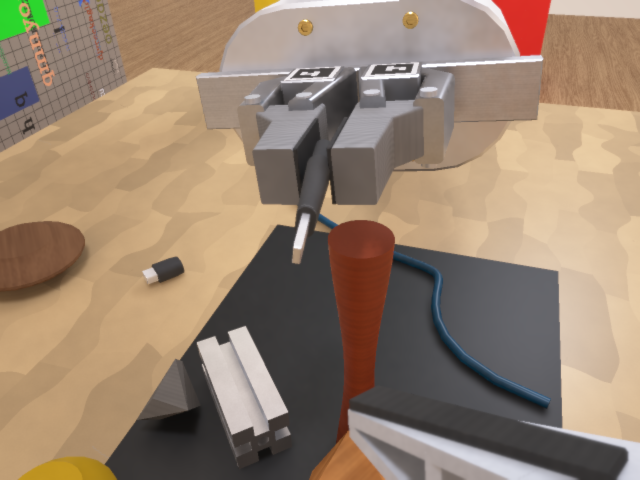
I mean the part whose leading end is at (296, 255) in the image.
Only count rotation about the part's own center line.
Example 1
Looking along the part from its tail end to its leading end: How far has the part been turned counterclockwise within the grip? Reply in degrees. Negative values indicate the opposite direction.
13

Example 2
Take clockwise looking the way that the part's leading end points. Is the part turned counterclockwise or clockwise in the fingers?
counterclockwise
